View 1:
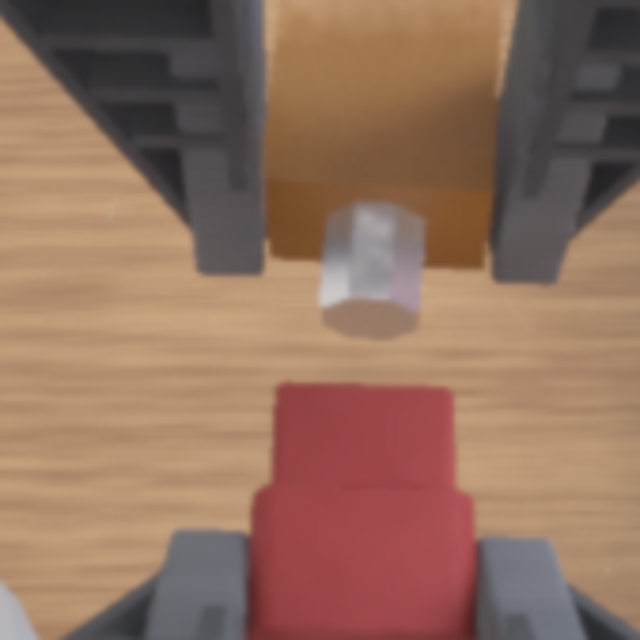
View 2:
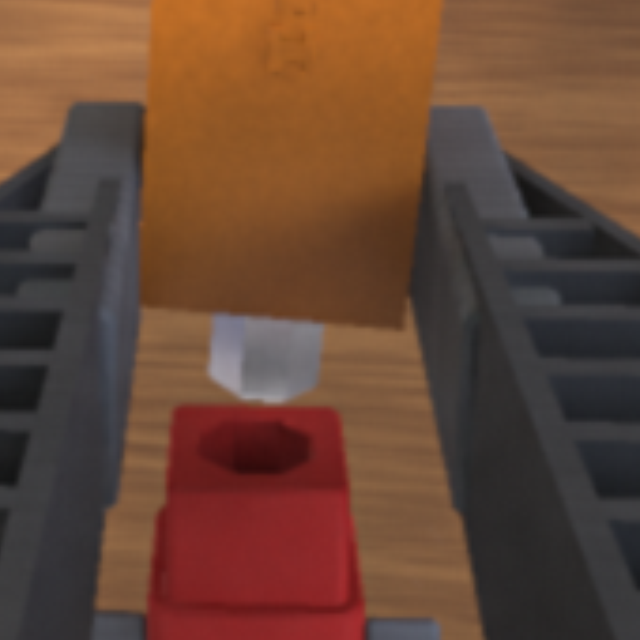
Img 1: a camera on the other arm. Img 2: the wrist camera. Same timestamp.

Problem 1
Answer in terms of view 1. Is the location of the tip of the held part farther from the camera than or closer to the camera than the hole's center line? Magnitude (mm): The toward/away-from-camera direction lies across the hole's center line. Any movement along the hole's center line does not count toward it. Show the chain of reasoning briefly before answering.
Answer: View 1: tip at x=369, y=319, hole at x=361, y=426
View 2: tip at x=263, y=370, hole at x=256, y=444
Let g be the gap along the axis, d the offset away from view 1's camera, and s the offset to the right in view 1
s ≈ 0.6 mm
In view 1 it looks 9.8 mm out along the axis: 0.87 g - 0.5 d = 9.8
In view 2 it looks 6.1 mm out along the axis: 0.88 g + 0.47 d - 0.01 s = 6.1
Solving: g = 9.0 mm, d = -3.9 mm
So: Closer, 3.9 mm
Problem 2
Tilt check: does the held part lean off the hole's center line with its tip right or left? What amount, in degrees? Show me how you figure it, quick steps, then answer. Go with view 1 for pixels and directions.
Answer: Tip at x=369, y=319
30 mm back along its center line: x=390, y=47
If it were straight, that would be at x=372, y=72
The difference has a component of 18.0 px right
At about 10.0 px/mm, that's 18.0 / 10.0 = 1.8 mm
Its tail end leans asin(1.8 / 30) = 3° that way, so its tip points left
So: Left, 3°
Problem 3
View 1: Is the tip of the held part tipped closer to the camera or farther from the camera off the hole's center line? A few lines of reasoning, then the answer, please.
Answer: Tip at x=369, y=319
30 mm back along its center line: x=390, y=47
If it were straight, that would be at x=372, y=72
The difference has a component of 27.7 px closer to the camera
At about 6.98 px/mm, that's 27.7 / 6.98 = 4.0 mm
Its tail end leans asin(4.0 / 30) = 8° that way, so its tip points farther from the camera
So: Farther
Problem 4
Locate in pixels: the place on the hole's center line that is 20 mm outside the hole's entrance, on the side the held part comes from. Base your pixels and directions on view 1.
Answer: x=364, y=247
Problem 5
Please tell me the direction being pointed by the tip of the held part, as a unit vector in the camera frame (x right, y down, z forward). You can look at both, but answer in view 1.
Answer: [-0.08, 0.92, -0.38]
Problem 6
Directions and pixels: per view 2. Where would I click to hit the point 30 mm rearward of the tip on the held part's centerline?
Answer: x=291, y=42
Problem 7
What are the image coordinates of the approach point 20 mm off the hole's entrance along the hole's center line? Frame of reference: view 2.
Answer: x=259, y=230
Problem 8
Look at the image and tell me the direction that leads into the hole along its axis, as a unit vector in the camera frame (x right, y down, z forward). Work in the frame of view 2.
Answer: [0.00, 0.98, 0.21]
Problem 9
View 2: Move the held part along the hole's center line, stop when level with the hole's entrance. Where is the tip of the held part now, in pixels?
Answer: x=262, y=467
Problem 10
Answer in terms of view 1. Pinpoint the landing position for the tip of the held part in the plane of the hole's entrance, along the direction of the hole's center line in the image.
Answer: x=368, y=403
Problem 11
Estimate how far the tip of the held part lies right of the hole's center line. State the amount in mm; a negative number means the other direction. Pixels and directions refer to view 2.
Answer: 0.5
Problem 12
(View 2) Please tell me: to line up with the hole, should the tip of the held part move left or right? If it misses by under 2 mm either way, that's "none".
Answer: none
